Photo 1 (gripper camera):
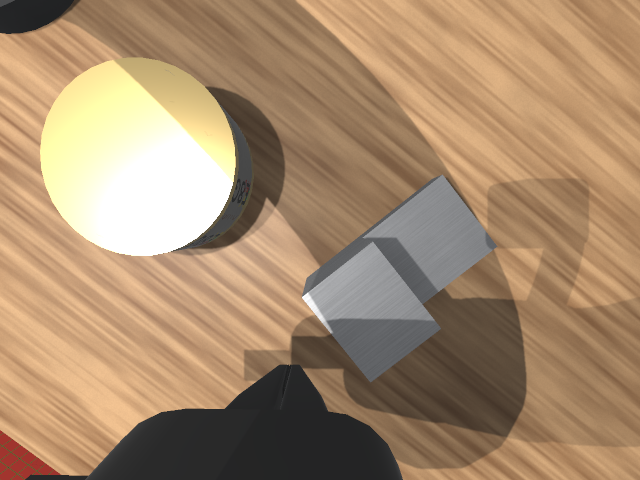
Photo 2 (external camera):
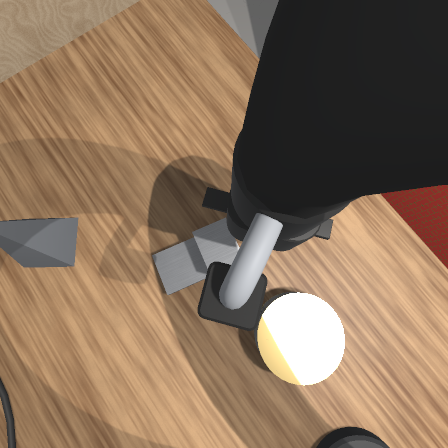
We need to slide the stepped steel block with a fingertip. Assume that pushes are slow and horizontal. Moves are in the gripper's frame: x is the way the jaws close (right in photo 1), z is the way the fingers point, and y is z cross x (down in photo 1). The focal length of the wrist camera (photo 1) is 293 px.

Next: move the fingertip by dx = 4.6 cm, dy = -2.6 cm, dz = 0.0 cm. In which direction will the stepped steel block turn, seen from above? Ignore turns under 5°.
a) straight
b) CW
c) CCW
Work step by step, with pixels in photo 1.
The push goes from [289, 371] to [395, 315].
In photo 1, it goes mostly right.
The center of mass is at [383, 281]. Projected to the push's height, it's at [393, 290].
The push's line passes below the center of mass.
Pushing right, below the center of mass, turns it counterclockwise.
Answer: c

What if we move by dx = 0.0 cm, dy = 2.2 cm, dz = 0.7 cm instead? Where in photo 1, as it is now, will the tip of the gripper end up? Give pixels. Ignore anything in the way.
[290, 409]

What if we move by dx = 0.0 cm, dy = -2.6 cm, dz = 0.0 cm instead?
[290, 315]

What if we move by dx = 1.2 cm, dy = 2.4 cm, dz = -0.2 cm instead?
[315, 425]

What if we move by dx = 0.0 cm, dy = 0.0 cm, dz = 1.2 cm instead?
[292, 359]

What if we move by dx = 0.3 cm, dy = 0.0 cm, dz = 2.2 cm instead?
[300, 350]
